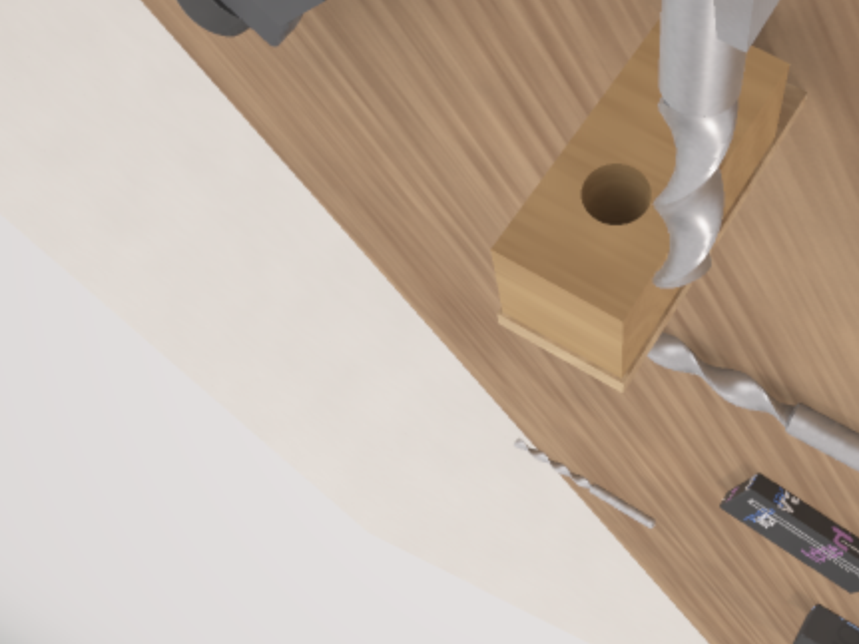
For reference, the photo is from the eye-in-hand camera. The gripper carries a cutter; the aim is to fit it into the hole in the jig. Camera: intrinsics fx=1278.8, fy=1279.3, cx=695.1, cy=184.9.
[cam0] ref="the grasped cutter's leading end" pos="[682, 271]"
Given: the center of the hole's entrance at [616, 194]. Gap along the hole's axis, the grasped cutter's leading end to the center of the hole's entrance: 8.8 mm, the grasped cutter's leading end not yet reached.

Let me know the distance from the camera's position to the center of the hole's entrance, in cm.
19.0 cm
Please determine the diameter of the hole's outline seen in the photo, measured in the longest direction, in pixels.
71
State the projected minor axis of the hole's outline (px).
61
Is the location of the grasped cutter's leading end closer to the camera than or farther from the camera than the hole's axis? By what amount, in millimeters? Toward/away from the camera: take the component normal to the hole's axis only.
16.5 mm closer
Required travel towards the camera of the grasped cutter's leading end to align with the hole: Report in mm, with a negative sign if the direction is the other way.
-16.5
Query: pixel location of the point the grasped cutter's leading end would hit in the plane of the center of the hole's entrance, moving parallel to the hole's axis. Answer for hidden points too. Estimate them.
[679, 298]
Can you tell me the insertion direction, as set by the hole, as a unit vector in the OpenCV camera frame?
[-0.05, 0.49, 0.87]
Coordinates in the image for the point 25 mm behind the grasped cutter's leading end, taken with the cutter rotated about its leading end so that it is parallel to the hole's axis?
[691, 180]
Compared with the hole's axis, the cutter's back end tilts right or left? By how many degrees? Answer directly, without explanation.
0 degrees
